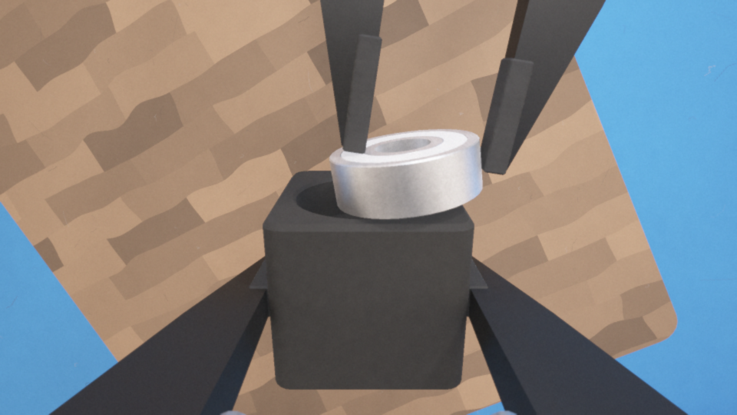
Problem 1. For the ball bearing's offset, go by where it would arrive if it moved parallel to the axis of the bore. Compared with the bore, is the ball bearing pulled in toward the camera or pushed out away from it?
Pulled in
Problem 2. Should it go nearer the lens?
No
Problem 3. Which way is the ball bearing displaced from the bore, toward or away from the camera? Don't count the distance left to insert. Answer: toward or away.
toward
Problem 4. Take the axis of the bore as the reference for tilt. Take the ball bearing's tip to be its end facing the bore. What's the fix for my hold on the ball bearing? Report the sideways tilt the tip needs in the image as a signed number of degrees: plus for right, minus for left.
-9°
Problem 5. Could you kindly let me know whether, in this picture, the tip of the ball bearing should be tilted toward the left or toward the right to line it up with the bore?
The tip should be tilted toward the left.
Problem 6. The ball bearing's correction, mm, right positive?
-11.6 mm
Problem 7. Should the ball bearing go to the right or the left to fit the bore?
It should go to the left.
